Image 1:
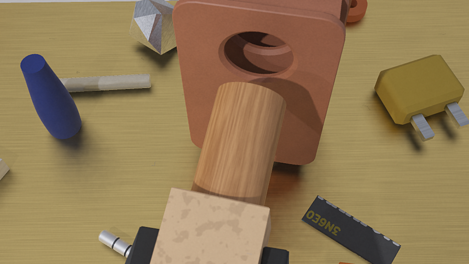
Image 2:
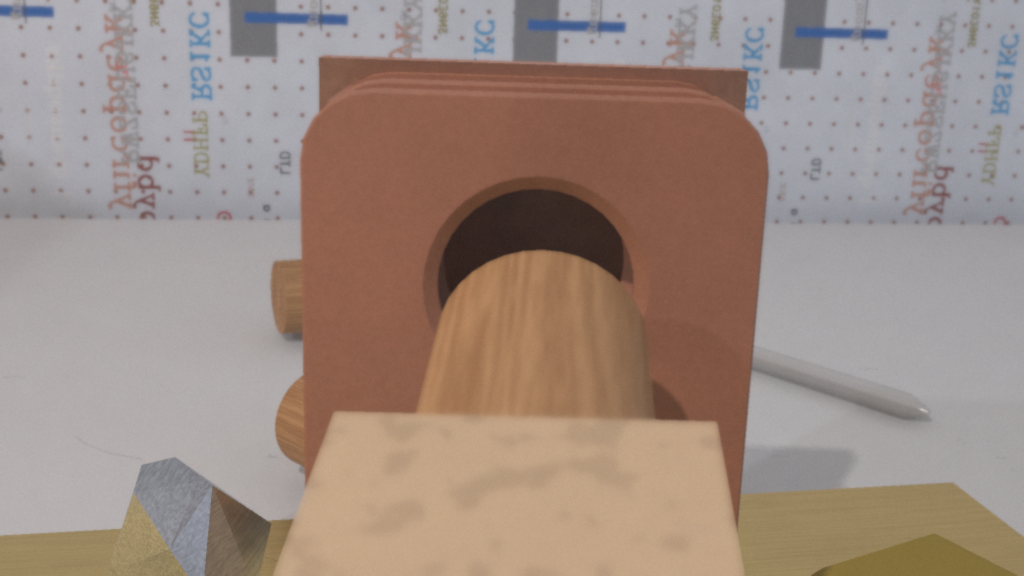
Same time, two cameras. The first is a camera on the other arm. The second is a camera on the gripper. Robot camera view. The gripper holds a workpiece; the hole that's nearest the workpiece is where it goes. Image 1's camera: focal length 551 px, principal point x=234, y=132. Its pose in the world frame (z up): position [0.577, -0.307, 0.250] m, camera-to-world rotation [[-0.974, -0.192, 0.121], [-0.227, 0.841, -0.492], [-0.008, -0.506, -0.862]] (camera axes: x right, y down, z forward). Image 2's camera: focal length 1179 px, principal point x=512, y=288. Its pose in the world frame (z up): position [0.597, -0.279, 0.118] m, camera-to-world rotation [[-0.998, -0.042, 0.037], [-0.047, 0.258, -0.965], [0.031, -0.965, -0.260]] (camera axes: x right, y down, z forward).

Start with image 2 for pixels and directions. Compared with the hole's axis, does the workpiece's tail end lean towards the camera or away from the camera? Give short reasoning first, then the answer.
If it were straight, the workpiece would be seen about 18° from end-on
It's seen about 28° from end-on
Its tail end leans 28 - 18 = 10° away from the camera, so its tip points towards the camera
So: Away

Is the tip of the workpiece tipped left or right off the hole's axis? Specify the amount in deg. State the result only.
4 degrees right

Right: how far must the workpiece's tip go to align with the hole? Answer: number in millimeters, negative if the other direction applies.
-0.1

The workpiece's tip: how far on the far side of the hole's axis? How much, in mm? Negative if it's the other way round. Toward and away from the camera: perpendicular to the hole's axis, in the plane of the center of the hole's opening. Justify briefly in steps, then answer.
Image 2: tip at x=541, y=347, hole at x=535, y=288
Image 1: tip at x=251, y=98, hole at x=257, y=58
Let g be the gap along the axis, d the offset away from image 2's camera, and s the offset to the right in image 2
s ≈ 0.1 mm
In image 2 it looks 7.6 mm out along the axis: 0.26 g + 0.97 d = 7.6
In image 1 it looks 15.6 mm out along the axis: 0.79 g + 0.6 d - 0.13 s = 15.6
Solving: g = 17.3 mm, d = 3.2 mm
So: 3.2

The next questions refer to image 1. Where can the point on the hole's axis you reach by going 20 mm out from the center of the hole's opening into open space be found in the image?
x=249, y=99

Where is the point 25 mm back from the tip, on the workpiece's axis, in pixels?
x=237, y=157

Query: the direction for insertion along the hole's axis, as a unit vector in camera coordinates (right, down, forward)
[0.18, -0.85, 0.50]

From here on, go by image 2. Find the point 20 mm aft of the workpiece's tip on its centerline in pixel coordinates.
x=535, y=429

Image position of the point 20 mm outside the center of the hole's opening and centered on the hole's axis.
x=539, y=329

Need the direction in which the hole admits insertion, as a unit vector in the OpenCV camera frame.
[0.00, -0.26, 0.97]

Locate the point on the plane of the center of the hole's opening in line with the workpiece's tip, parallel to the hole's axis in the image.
x=538, y=310

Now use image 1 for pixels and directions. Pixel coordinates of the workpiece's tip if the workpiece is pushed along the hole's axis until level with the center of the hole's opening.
x=258, y=63
